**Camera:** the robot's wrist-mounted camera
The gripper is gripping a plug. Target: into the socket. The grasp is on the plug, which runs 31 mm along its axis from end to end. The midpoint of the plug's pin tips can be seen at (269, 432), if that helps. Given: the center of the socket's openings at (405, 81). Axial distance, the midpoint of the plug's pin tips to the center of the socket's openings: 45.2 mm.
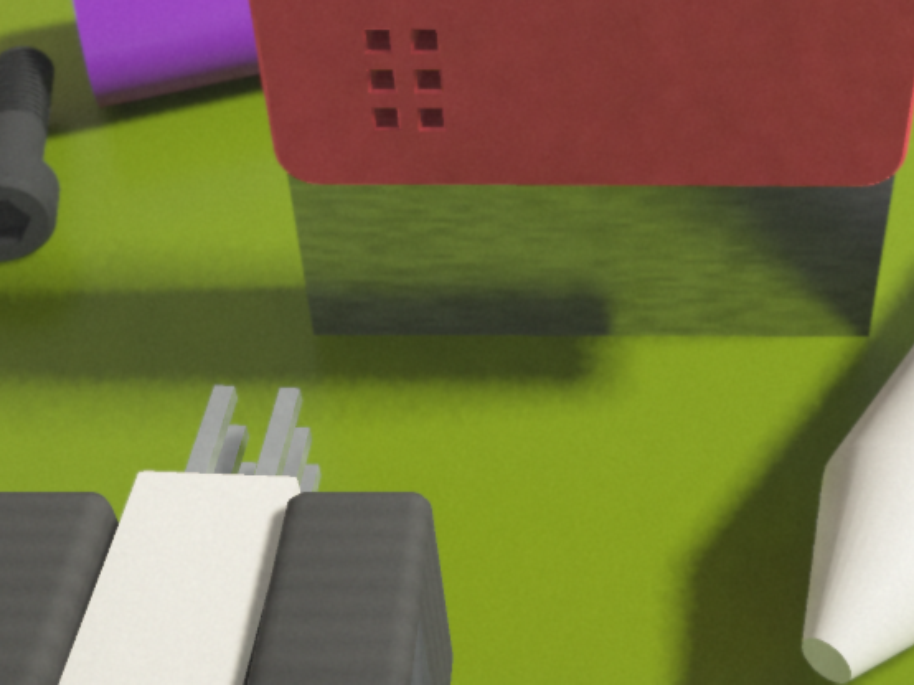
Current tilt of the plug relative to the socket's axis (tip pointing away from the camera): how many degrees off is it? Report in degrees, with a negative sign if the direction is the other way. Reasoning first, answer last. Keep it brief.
If it were straight, the plug would be seen about 51° from end-on
It's seen about 57° from end-on
Its back end leans 57 - 51 = 6° away from the camera, so its tip points towards the camera
=> -6
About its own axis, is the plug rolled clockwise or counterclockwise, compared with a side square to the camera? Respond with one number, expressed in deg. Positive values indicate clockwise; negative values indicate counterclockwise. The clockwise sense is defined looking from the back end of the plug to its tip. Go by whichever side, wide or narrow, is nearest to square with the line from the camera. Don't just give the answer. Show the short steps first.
Across its tip, its midline runs from (228, 430) to (310, 433)
Square to the camera, that would run from (228, 422) to (310, 441)
So it's rolled about 19° counterclockwise
=> -19
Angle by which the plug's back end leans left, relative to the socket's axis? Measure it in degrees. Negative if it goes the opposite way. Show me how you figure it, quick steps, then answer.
Tip at (269, 432)
10 mm back along its center line: (235, 549)
If it were straight, that would be at (237, 540)
The difference has a component of 0.2 px left
At about 13.94 px/mm, that's 0.2 / 13.94 = 0.0 mm
Its back end leans asin(0.0 / 10) = 0° that way
=> 0
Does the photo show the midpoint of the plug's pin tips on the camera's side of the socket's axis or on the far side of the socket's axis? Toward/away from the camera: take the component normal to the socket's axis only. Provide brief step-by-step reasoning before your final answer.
Tip at (269, 432), socket at (405, 81)
Gap along the axis ≈ 45.2 mm
Pushed straight in, it lands at (363, 111)
Its miss has a component of 39.8 px away from the camera
Scale that way ≈ 7.45 px/mm
Offset = 39.8 / 7.45 = 5.3 mm
=> Far side
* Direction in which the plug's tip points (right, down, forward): [0.04, -0.62, 0.79]
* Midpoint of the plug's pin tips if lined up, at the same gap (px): (326, 396)
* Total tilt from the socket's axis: 7°
